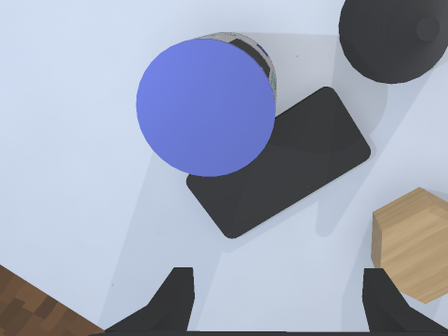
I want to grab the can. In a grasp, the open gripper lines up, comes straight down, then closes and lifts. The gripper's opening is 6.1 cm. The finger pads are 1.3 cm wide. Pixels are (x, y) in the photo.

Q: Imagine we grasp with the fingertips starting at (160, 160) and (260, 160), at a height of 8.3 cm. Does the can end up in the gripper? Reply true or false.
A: false
